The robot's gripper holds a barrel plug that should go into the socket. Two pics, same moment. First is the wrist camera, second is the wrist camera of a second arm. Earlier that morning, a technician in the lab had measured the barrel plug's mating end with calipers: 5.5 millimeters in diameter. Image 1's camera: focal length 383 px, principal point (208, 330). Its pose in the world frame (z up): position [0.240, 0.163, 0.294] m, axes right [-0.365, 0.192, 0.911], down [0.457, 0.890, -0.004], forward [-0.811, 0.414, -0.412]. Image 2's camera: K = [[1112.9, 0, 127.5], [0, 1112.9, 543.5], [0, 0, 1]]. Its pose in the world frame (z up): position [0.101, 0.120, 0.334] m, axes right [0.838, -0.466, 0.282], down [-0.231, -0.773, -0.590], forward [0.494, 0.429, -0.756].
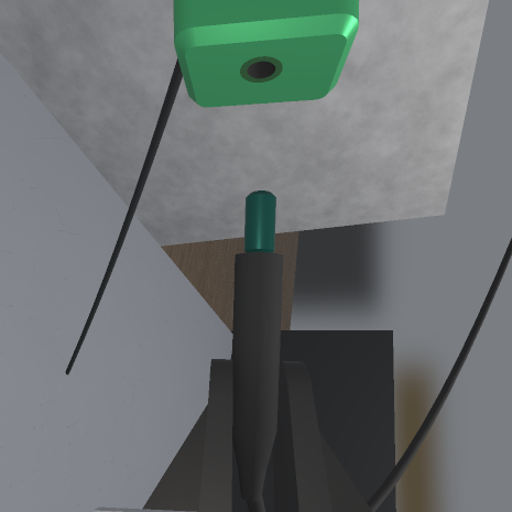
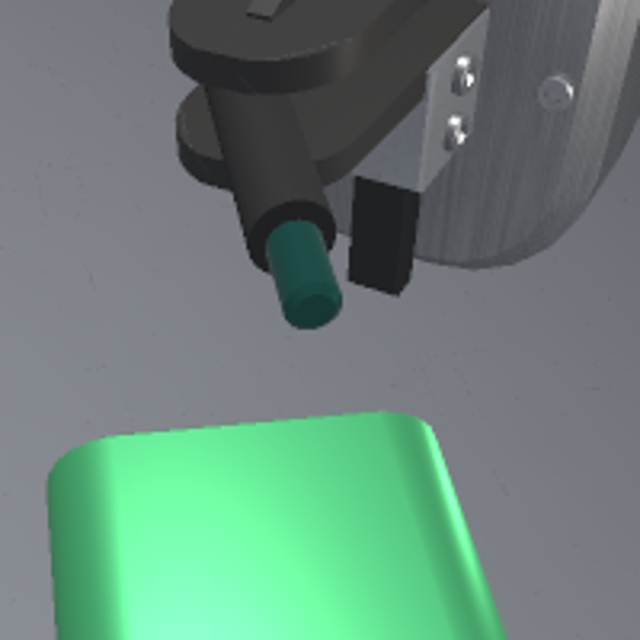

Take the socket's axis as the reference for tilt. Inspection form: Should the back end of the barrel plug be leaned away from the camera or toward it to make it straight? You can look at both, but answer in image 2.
The back end should be leaned 2° toward the camera.
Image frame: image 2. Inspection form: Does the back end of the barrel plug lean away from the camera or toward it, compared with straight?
The back end leans 2° away from the camera.
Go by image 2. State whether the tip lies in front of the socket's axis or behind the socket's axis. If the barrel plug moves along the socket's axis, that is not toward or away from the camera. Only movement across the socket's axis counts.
Behind
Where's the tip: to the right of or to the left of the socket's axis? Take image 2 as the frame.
Right
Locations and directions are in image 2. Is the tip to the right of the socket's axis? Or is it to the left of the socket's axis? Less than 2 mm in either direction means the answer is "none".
Right
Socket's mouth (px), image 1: (261, 70)
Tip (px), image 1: (261, 193)
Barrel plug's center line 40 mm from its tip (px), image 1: (253, 413)
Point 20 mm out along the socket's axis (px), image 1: (261, 172)
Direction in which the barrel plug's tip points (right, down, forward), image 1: [0.02, -1.00, -0.06]
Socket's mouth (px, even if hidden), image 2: (257, 559)
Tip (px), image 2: (314, 312)
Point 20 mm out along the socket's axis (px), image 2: (218, 372)
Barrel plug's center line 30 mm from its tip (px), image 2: (259, 134)
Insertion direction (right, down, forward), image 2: [0.10, 0.79, -0.60]
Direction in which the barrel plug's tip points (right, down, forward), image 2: [0.09, 0.77, -0.63]
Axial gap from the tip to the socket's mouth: 27.0 mm
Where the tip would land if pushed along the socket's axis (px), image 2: (385, 550)
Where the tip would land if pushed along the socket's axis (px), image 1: (260, 36)
